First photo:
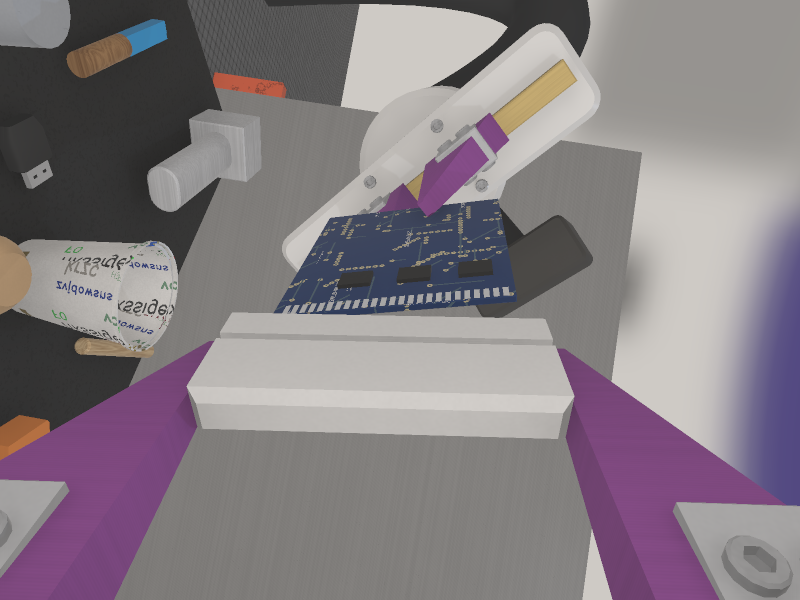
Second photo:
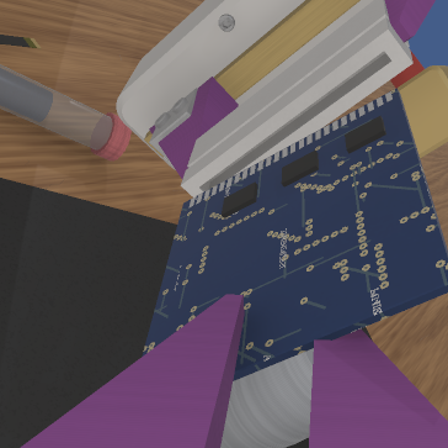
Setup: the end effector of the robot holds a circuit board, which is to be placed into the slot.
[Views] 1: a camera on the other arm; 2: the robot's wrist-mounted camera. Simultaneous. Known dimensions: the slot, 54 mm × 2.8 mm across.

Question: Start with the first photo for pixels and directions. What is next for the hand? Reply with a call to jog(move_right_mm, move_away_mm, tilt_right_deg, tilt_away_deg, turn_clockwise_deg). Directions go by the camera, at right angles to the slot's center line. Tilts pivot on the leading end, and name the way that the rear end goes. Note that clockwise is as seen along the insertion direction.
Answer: jog(0.0, 0.2, -3, 0, -9)
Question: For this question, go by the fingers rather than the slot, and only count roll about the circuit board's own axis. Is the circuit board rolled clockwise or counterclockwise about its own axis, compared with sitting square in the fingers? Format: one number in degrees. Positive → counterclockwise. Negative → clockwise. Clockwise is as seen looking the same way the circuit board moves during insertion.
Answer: 31
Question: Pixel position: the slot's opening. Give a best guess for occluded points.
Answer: (387, 335)
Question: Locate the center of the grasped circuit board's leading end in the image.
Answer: (390, 309)
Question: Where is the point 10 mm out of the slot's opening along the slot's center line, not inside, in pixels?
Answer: (390, 308)
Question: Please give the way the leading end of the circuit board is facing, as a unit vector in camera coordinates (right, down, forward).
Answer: [-0.10, 0.50, -0.86]
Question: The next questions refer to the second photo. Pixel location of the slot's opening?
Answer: (287, 129)
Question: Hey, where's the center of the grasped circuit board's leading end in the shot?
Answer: (285, 151)
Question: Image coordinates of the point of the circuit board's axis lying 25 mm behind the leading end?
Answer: (282, 218)
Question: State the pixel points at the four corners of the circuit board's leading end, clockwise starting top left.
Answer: (185, 201), (393, 88), (397, 95), (190, 206)
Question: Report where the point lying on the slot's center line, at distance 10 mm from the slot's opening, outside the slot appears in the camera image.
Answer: (284, 152)
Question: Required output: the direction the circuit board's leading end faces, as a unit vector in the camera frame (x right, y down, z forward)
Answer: [0.01, -0.61, 0.79]
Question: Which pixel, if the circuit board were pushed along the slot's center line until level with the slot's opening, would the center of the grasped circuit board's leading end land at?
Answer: (288, 129)
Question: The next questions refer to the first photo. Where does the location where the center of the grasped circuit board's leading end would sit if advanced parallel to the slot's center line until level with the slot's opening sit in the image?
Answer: (387, 334)
